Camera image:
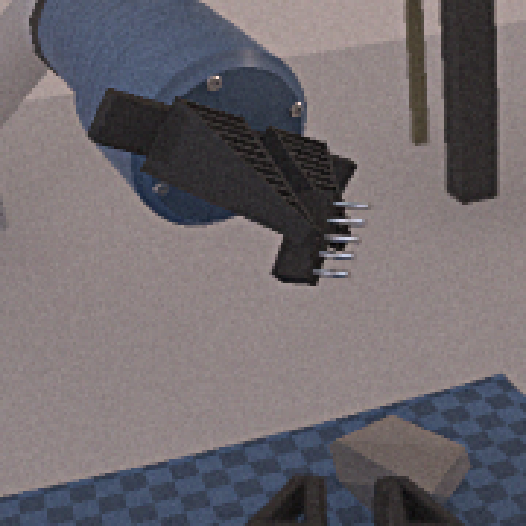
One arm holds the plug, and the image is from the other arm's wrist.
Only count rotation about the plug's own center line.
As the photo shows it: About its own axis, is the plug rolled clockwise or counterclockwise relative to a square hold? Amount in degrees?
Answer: Clockwise, 18 degrees
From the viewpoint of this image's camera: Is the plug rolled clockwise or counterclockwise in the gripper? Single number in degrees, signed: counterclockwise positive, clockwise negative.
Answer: -18
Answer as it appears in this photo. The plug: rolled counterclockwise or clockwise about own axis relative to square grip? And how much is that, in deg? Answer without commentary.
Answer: Clockwise, 18 degrees
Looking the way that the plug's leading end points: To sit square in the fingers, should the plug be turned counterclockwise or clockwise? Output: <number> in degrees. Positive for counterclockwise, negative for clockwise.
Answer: -18
